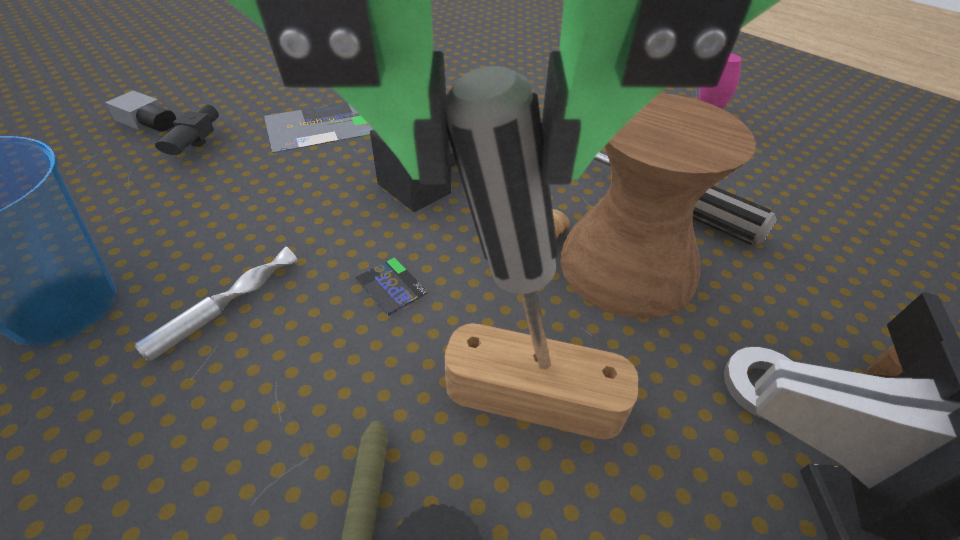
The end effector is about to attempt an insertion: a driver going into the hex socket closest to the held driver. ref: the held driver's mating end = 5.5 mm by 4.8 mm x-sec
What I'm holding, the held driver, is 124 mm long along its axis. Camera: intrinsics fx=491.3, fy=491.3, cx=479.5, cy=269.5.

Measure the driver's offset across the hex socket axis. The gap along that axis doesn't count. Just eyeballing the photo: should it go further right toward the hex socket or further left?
It should go further left.
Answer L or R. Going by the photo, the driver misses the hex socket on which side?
R
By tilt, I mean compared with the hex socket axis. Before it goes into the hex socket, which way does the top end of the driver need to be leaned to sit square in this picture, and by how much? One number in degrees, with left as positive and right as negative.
-12°
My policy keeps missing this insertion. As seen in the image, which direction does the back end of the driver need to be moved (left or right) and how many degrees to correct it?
Right, 12 degrees
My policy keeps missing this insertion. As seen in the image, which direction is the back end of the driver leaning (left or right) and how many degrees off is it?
Left, 12 degrees
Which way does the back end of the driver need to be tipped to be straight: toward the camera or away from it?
The back end needs to be tipped away from the camera.
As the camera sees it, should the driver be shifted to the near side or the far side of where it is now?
the far side
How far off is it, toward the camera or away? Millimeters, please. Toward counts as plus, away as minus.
+4 mm
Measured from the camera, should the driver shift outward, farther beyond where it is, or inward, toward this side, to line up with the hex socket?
Outward
